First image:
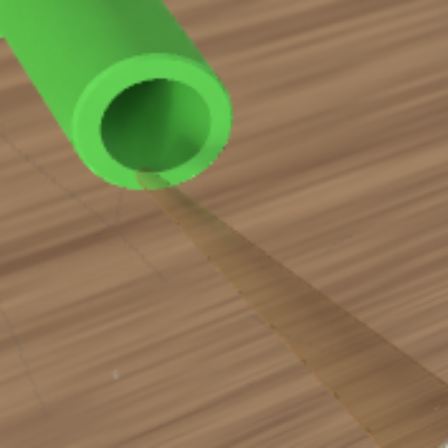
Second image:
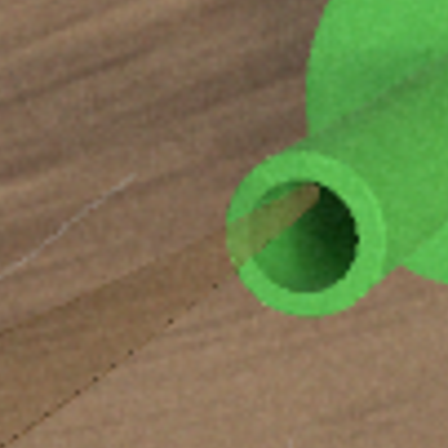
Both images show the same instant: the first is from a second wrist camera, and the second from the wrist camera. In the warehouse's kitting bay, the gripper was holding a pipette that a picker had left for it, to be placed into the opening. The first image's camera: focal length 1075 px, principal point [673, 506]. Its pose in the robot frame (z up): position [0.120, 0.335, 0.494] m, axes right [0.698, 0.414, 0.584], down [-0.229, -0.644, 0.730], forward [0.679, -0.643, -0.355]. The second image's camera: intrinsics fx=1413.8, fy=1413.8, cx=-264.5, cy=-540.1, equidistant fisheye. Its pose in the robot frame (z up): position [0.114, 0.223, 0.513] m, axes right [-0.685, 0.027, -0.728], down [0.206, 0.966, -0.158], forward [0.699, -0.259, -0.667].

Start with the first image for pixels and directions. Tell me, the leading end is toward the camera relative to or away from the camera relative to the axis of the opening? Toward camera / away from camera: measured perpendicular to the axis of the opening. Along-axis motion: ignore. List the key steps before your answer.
The first image: leading end at [143, 175], opening at [157, 127]
The second image: leading end at [310, 192], opening at [301, 237]
Let g be the gap along the axis, d the offset away from the first image's camera, and s the offset to the right in the first image
s ≈ -4.0 mm
In the first image it looks 3.4 mm out along the axis: 0.64 g + 0.77 d + 0.02 s = 3.4
In the second image it looks -3.0 mm across the axis (down is positive): -1.0 d - 0.07 s = -3.0
Solving: g = 1.5 mm, d = 3.3 mm
Final answer: Away
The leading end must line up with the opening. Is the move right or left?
Right
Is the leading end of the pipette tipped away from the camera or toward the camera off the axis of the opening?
Away
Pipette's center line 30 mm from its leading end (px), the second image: [98, 330]
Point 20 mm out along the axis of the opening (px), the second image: [199, 305]
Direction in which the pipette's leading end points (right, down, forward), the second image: [0.81, 0.00, 0.59]
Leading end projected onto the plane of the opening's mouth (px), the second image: [317, 188]
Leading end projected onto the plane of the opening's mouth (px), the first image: [138, 166]
